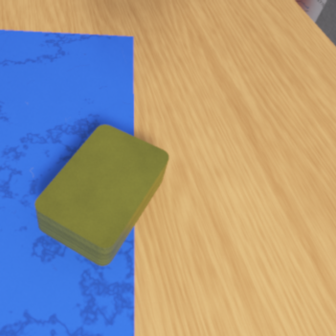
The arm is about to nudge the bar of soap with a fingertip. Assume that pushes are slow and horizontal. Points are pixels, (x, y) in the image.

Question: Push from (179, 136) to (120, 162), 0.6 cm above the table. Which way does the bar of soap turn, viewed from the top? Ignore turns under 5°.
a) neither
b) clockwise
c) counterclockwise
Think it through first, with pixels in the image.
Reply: In the image, it goes mostly left.
The center of mass is at (103, 190). Projected to the push's height, it's at (103, 195).
The push's line passes above the center of mass.
Pushing left, above the center of mass, turns it counterclockwise.
Answer: c
